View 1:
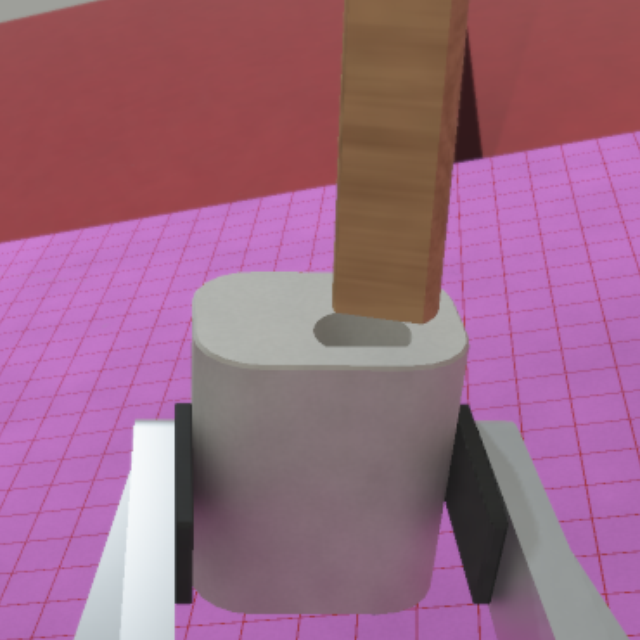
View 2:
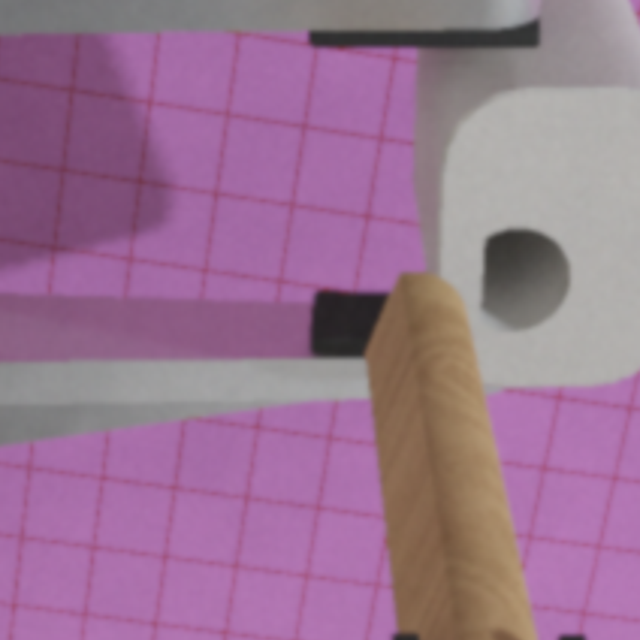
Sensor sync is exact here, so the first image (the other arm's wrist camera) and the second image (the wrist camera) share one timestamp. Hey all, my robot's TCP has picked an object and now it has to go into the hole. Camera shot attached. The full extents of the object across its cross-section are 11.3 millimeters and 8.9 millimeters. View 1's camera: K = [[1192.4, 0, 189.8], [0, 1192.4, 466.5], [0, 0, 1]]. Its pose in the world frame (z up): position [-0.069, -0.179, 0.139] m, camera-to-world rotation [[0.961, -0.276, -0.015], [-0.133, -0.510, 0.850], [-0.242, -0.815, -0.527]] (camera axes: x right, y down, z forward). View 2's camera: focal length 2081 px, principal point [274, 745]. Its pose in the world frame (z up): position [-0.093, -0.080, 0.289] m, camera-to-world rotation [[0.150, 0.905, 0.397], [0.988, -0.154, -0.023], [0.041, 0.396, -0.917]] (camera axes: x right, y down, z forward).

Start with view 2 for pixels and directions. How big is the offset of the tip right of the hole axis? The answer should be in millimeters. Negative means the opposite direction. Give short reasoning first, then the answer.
Tip at [411, 324], hole at [514, 280]
Gap along the axis ≈ 9.5 mm
Pushed straight in, it lands at [406, 283]
Its miss has a component of 107.4 px left
Scale that way ≈ 9.69 px/mm
Offset = 107.4 / 9.69 = 11.1 mm
So: -11.1
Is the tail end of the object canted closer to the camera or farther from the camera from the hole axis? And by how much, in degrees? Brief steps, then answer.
Tip at [411, 324]
50 mm back along its center line: [453, 582]
If it were straight, that would be at [449, 603]
The difference has a component of 19.1 px closer to the camera
At about 10.21 px/mm, that's 19.1 / 10.21 = 1.9 mm
Its tail end leans asin(1.9 / 50) = 2° that way, so its tip points farther from the camera
So: closer, 2 degrees
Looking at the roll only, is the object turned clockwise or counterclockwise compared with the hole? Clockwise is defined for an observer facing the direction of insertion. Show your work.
Across its tip, its midline runs from [370, 310] to [452, 338]
Matched to the hole, that would run from [367, 325] to [455, 323]
So it's rolled about 21° clockwise
So: clockwise
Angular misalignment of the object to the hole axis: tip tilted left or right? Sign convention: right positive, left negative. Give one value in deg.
-1
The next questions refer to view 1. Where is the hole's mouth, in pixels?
[362, 332]
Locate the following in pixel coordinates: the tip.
[385, 305]
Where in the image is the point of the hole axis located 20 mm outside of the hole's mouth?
[379, 171]
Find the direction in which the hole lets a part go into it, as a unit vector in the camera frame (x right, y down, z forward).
[-0.01, 0.82, 0.57]
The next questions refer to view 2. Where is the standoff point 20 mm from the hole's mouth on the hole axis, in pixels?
[535, 371]
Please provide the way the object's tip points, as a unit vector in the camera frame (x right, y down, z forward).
[-0.01, -0.58, 0.81]
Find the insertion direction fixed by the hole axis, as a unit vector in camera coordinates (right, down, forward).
[-0.01, -0.61, 0.79]
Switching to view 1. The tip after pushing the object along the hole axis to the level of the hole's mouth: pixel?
[376, 381]
